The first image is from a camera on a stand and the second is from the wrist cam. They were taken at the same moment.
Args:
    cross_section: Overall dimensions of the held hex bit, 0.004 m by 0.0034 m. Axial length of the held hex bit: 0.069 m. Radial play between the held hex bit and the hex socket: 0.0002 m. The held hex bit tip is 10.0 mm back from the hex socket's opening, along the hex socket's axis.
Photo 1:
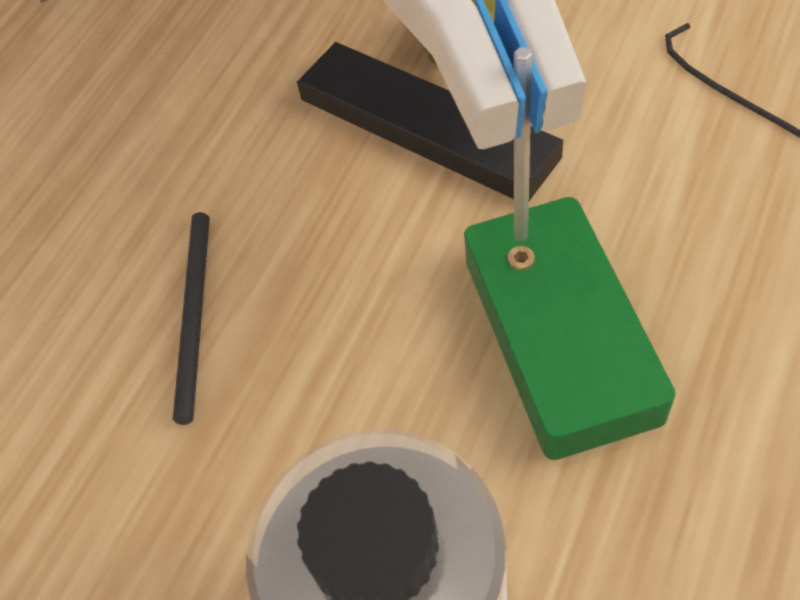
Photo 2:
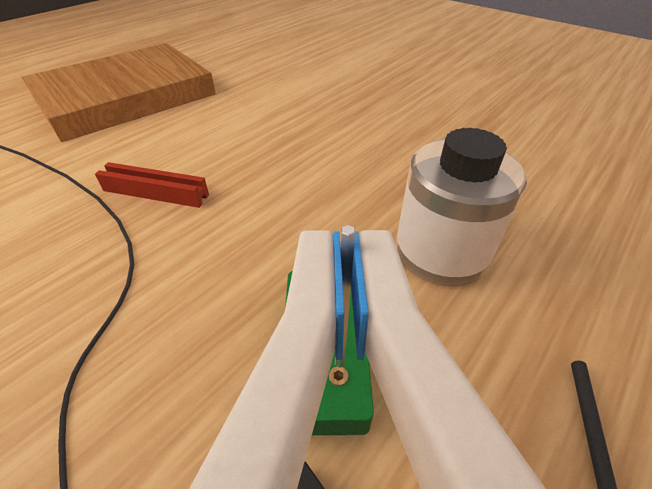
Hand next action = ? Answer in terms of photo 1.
It's lined up and straight, so slide it straight in.
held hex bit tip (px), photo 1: (520, 236)
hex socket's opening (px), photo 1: (521, 257)
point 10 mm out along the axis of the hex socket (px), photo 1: (521, 236)
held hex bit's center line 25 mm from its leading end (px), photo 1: (521, 180)
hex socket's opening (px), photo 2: (338, 375)
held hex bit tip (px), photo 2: (339, 363)
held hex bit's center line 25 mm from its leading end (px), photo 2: (342, 327)
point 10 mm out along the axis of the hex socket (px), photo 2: (339, 363)
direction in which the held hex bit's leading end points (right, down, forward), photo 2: [0.00, 0.70, 0.72]
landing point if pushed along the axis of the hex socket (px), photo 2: (339, 375)
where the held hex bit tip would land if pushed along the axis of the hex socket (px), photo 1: (520, 257)
